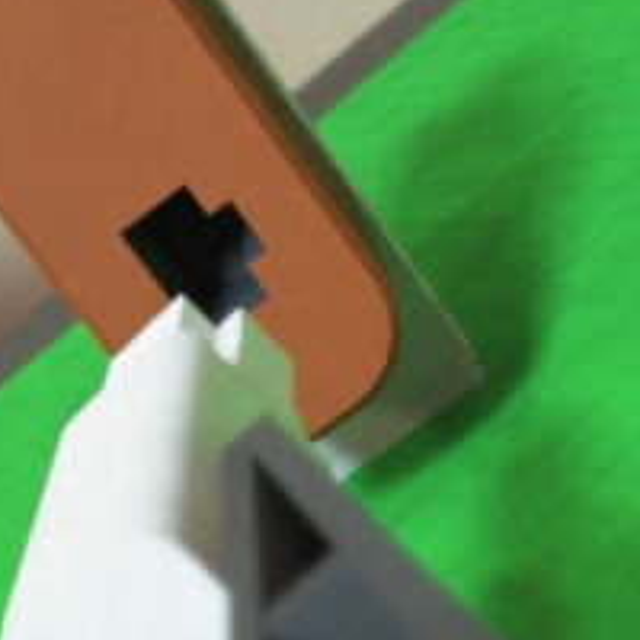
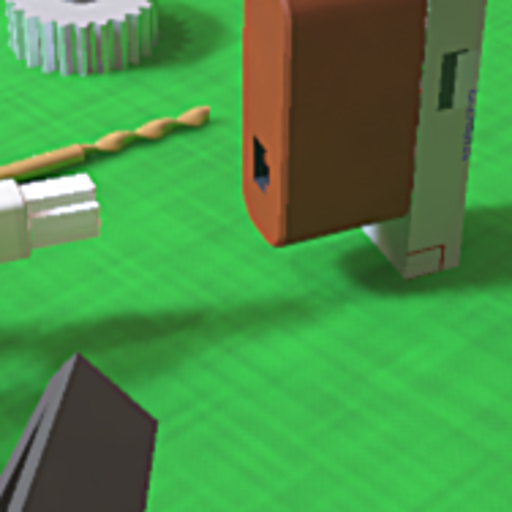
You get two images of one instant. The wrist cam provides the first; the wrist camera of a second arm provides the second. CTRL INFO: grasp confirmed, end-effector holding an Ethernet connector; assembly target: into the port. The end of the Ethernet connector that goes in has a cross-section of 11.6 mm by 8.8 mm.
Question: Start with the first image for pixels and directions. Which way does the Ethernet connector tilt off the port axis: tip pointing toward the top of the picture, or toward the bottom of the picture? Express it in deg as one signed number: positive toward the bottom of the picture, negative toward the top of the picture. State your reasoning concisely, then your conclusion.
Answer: Tip at (208, 388)
30 mm back along its center line: (187, 549)
If it were straight, that would be at (214, 535)
The difference has a component of 13.7 px toward the bottom of the picture
At about 17.3 px/mm, that's 13.7 / 17.3 = 0.8 mm
Its rear end leans asin(0.8 / 30) = 2° that way, so its tip points toward the top of the picture
Answer: -2

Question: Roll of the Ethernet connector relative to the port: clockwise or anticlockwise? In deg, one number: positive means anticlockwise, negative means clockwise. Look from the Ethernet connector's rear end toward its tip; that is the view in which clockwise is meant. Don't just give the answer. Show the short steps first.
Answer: Across its tip, its midline runs from (147, 328) to (267, 448)
Matched to the port, that would run from (156, 320) to (259, 455)
So it's rolled about 8° anticlockwise
Answer: +8
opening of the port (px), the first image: (194, 265)
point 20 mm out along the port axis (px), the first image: (196, 322)
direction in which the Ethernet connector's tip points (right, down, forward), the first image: [0.05, -0.40, 0.92]
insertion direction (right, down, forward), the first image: [0.00, -0.38, 0.93]
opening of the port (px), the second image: (259, 164)
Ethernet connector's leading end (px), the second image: (93, 205)
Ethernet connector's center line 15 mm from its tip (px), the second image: (23, 218)
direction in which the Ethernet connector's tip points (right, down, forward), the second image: [0.93, -0.19, 0.33]
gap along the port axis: 38.5 mm
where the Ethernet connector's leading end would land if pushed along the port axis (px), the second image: (260, 167)
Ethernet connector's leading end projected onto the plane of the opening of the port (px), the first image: (202, 265)
